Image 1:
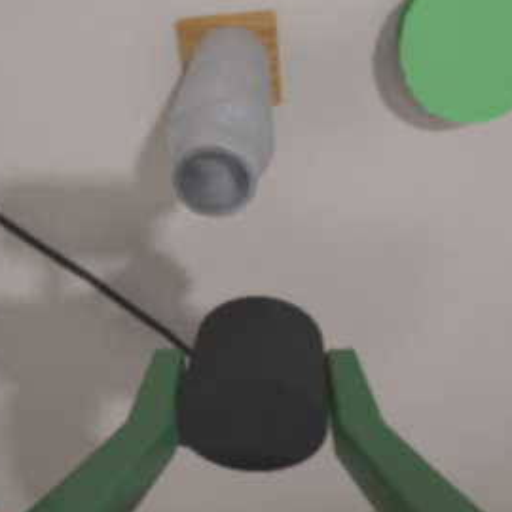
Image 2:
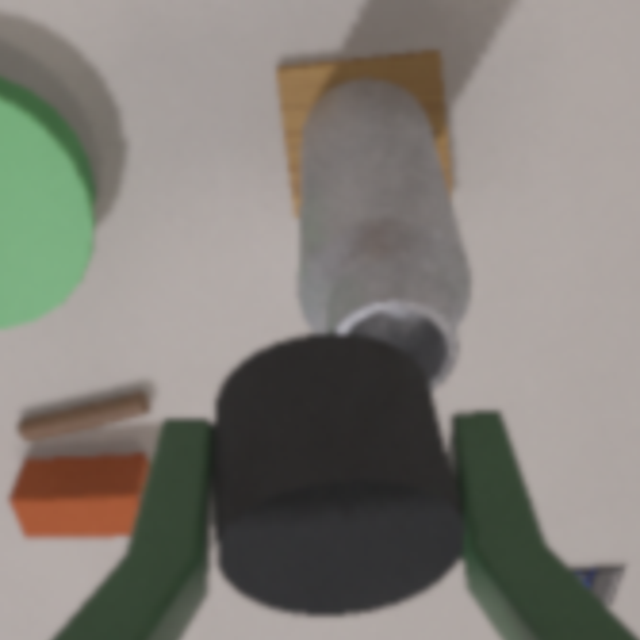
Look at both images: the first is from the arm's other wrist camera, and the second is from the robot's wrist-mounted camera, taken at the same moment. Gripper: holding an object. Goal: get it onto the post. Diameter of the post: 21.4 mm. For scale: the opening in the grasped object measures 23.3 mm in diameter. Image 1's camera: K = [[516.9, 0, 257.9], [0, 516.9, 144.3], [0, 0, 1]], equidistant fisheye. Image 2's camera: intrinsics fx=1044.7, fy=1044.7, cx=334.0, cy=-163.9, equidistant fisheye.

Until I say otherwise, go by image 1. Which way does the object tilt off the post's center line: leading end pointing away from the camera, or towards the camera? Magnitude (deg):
9.2° away
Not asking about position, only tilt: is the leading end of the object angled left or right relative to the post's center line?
right
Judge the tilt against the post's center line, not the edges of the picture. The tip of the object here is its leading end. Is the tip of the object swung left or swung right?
It's swung right.
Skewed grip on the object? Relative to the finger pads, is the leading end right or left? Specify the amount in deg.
4.2° right
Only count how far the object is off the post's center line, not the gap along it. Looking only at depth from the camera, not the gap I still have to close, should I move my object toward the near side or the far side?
Toward the near side.
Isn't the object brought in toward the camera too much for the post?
No
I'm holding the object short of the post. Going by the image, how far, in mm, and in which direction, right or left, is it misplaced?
12.1 mm, right
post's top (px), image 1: [214, 182]
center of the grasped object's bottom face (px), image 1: [259, 346]
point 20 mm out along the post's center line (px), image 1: [207, 231]
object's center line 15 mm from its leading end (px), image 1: [254, 397]
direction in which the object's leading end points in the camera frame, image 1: [0.07, -0.31, 0.95]
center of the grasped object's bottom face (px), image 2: [323, 407]
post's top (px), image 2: [393, 353]
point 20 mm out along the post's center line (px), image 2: [402, 428]
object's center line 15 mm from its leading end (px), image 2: [335, 499]
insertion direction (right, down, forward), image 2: [-0.02, -0.10, 0.99]
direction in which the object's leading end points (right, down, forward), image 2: [-0.09, -0.26, 0.96]
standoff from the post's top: 37.1 mm
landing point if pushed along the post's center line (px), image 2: [321, 265]
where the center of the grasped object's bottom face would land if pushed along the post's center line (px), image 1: [258, 238]
